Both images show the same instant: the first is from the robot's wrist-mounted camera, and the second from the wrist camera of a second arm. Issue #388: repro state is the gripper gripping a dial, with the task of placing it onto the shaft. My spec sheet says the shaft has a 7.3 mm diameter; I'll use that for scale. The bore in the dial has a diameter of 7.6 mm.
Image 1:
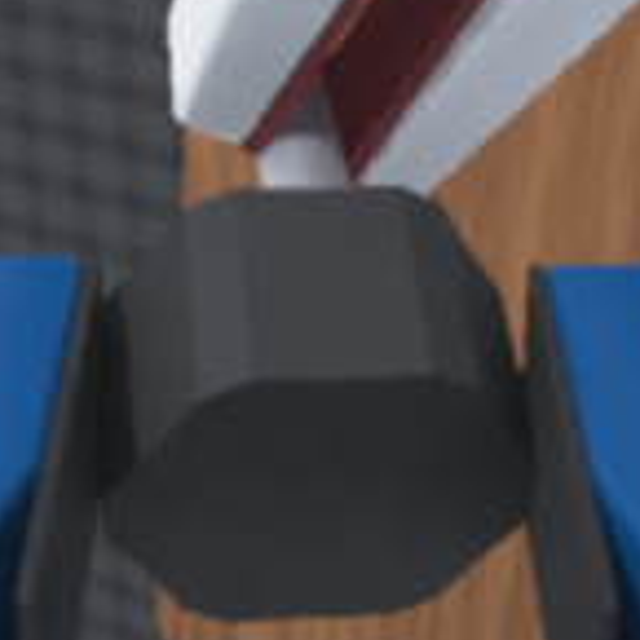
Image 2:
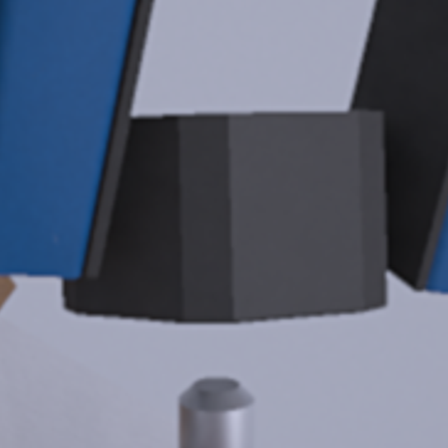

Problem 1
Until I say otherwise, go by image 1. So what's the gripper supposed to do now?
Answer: Tilt the dial's tail end 3° right and 7° toward the camera, pivoting on its leading end. Move the dial 2.5 mm right and 1.3 mm toward the camera. Then push it straight on.
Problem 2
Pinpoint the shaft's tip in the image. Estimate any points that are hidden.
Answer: (315,231)
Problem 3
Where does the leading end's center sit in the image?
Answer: (300,312)
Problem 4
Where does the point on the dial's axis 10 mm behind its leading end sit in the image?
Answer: (313,417)
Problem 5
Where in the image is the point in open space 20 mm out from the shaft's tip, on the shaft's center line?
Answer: (355,413)
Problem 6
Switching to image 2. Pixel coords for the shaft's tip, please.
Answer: (216,384)
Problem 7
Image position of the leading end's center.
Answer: (230,300)
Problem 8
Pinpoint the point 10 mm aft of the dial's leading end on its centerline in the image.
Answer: (227,196)
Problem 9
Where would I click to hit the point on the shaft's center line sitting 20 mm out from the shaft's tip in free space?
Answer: (216,174)
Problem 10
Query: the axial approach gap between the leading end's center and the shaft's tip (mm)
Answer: 7.4
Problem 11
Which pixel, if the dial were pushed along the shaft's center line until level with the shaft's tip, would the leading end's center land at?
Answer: (230,376)
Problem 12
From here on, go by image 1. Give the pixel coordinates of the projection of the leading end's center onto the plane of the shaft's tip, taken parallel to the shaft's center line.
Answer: (288,249)
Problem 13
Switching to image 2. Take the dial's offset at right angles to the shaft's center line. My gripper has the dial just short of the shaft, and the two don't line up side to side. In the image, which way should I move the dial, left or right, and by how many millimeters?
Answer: Left, 1.3 mm
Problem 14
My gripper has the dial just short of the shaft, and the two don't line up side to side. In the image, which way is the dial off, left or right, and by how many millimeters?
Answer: Right, 1.3 mm
